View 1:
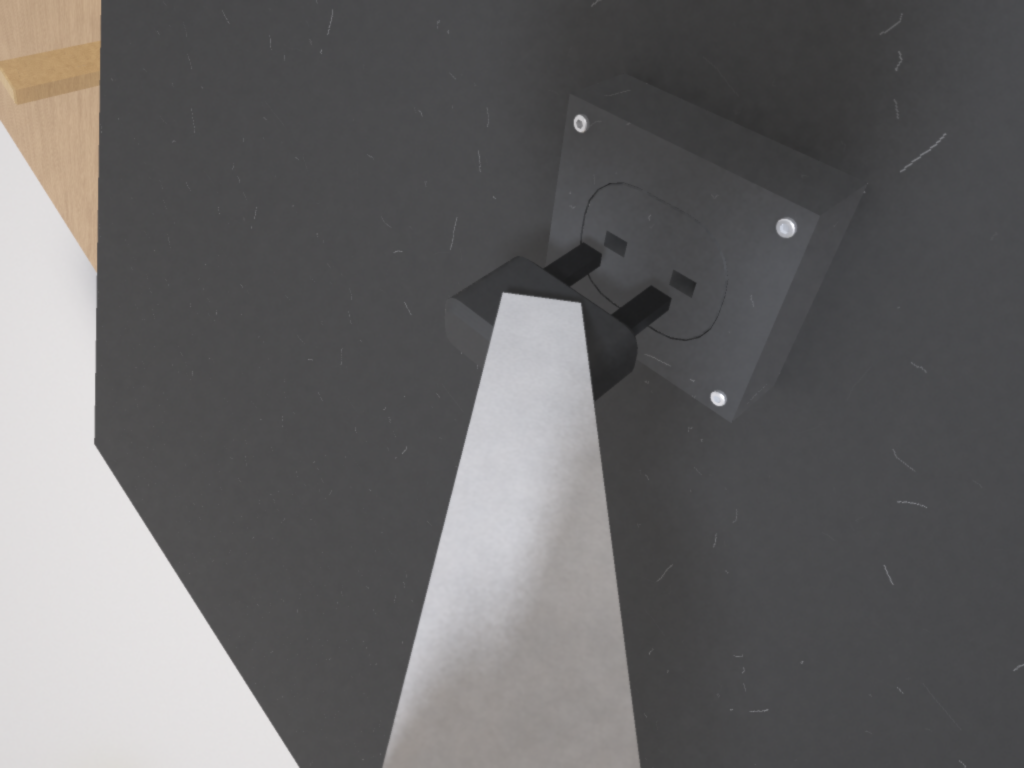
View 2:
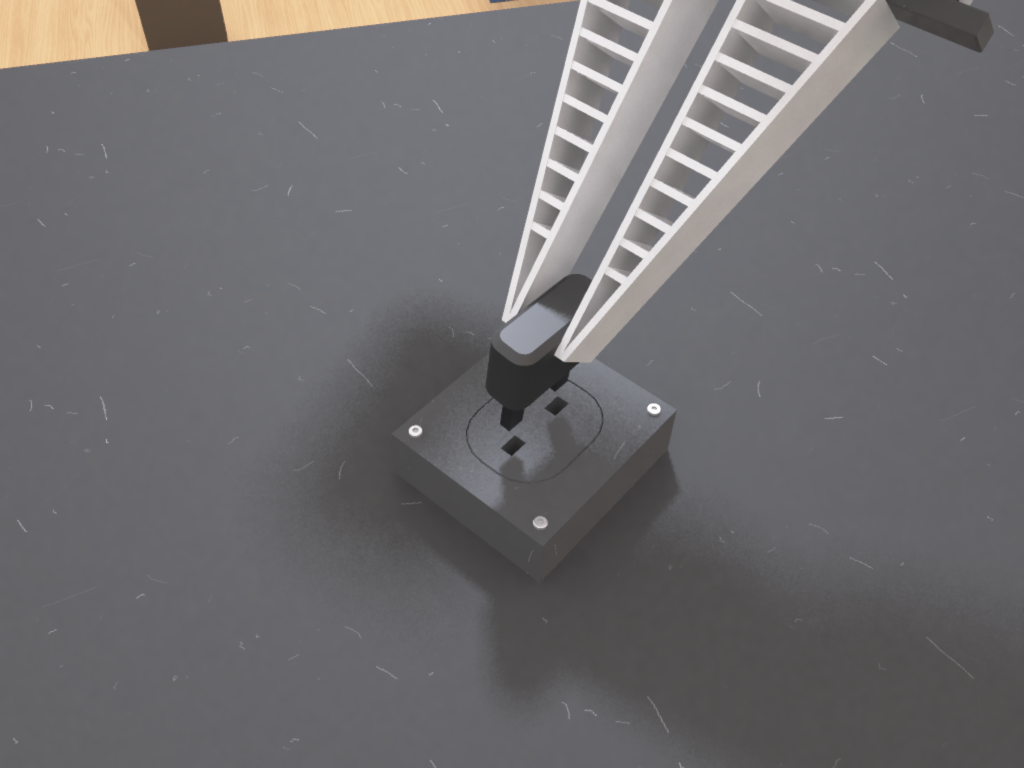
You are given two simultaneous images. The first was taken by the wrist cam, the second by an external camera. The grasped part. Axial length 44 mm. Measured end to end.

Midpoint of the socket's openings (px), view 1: [648, 263]
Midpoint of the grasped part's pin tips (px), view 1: [626, 274]
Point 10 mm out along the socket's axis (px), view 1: [623, 277]
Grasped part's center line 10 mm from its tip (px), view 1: [599, 293]
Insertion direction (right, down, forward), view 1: [0.71, -0.45, 0.54]
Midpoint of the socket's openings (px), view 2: [535, 425]
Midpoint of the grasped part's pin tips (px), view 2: [534, 403]
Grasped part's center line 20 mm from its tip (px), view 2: [541, 365]
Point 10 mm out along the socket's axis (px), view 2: [536, 406]
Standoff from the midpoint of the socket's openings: 9.9 mm
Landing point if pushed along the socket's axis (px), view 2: [533, 422]
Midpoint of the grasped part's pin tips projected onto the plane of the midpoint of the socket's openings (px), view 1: [650, 259]
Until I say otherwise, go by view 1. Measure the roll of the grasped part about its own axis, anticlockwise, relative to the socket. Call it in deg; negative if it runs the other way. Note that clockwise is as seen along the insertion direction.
-1
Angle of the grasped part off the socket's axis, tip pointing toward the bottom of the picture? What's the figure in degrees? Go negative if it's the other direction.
-3
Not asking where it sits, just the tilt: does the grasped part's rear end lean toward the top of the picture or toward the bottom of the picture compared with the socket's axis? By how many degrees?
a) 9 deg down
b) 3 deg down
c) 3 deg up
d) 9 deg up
b
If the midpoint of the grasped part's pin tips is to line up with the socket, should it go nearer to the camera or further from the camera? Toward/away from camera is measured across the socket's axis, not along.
Further
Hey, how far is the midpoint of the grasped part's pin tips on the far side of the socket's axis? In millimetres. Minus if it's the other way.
-1.3
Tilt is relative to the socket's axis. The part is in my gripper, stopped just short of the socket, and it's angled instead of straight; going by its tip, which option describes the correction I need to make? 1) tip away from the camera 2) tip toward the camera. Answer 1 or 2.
1
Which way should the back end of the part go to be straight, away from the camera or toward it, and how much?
Toward the camera, 5 degrees.
